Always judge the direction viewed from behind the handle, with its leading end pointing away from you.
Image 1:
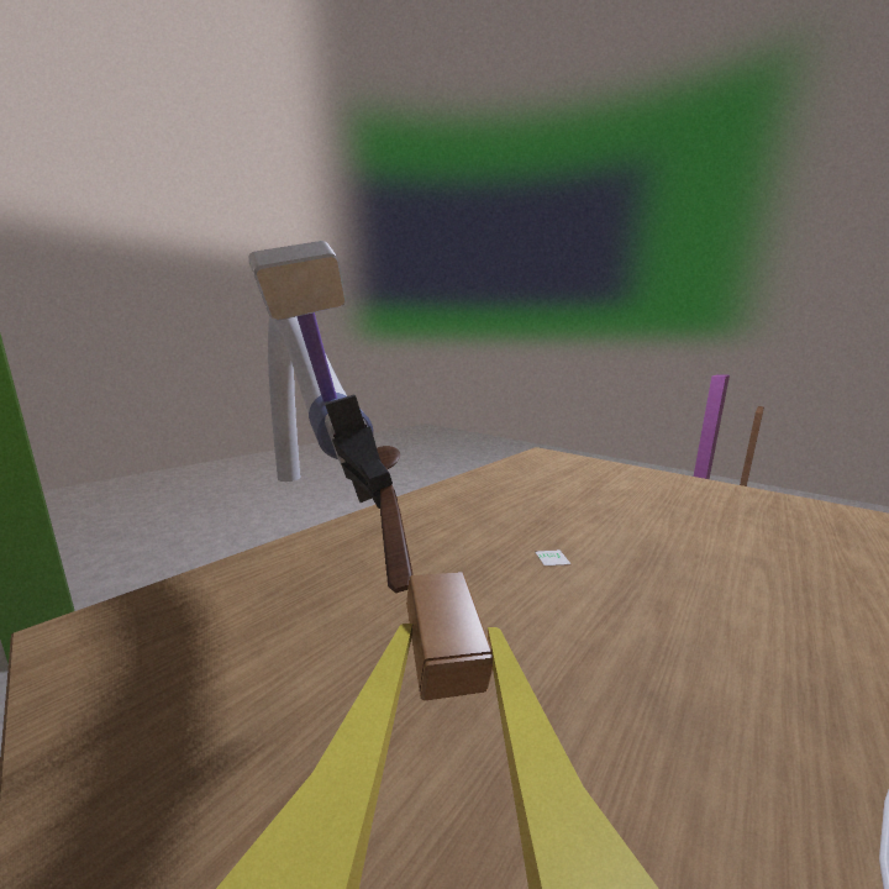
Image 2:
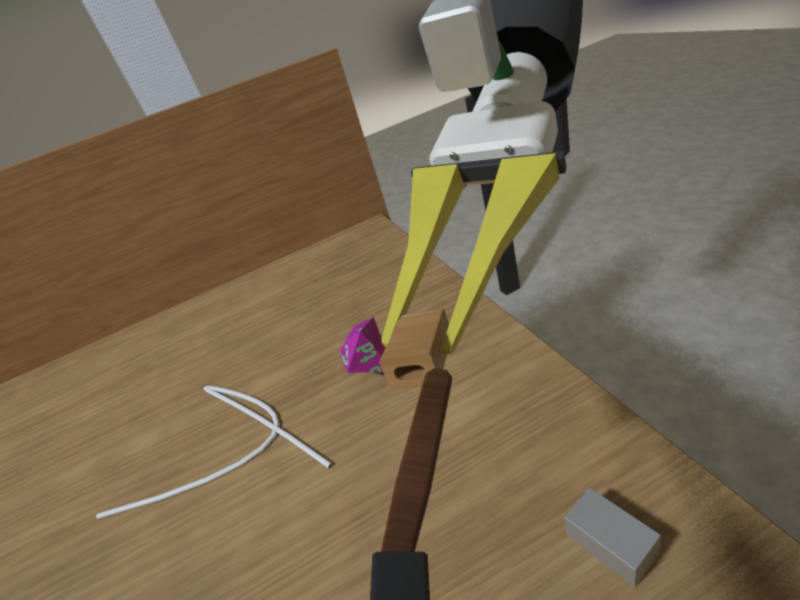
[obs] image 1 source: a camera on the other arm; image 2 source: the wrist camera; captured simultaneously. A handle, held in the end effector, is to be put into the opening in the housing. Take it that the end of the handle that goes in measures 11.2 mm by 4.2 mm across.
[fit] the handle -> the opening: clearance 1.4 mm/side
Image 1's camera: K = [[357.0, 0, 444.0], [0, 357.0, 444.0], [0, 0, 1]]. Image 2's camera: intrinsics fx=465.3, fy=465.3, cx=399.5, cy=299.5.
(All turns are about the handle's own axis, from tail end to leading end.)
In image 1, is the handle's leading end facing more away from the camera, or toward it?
Toward
